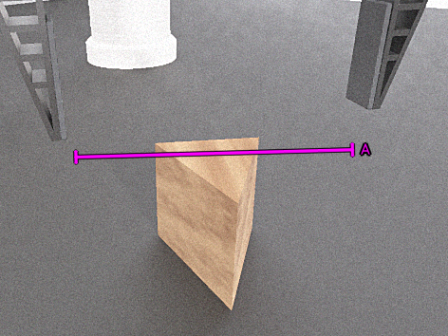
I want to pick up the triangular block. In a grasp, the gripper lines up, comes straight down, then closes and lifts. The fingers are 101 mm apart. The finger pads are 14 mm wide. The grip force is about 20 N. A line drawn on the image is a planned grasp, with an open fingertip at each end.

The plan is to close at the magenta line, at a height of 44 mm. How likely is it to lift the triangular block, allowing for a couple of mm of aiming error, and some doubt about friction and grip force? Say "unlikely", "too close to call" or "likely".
unlikely
